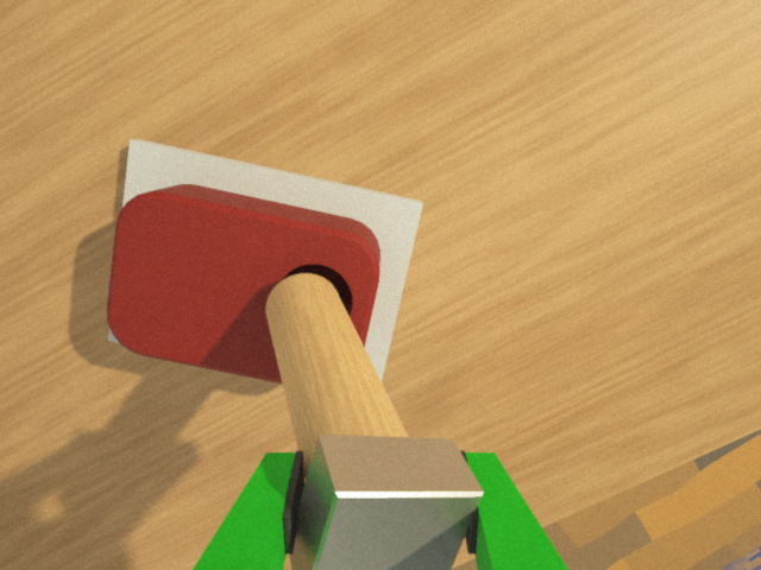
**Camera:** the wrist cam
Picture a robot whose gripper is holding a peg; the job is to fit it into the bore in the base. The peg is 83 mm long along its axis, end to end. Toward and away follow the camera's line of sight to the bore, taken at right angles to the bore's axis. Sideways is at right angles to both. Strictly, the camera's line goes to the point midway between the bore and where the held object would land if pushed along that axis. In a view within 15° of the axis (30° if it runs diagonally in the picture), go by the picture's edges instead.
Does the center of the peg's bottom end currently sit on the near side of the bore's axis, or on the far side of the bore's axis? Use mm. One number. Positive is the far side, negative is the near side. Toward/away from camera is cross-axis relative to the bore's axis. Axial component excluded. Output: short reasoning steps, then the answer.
Leading end at (303, 307), bore at (314, 301)
Gap along the axis ≈ 5.0 mm
Pushed straight in, it lands at (305, 302)
Its miss has a component of 3.9 px to the far side
Scale that way ≈ 3.39 px/mm
Offset = 3.9 / 3.39 = 1.2 mm
Answer: 1.2
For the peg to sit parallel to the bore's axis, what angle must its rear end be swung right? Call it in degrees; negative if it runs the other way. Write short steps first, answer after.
Leading end at (303, 307)
50 mm back along its center line: (344, 420)
If it were straight, that would be at (268, 380)
The difference has a component of 86.2 px right
At about 5.08 px/mm, that's 86.2 / 5.08 = 17.0 mm
Its rear end leans asin(17.0 / 50) = 20° that way, so its leading end points left
Answer: -20
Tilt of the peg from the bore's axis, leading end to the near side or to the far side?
near side
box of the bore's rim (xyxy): [275, 264, 352, 338]
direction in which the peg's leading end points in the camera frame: [-0.28, -0.42, 0.86]
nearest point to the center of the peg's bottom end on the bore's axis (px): (312, 306)
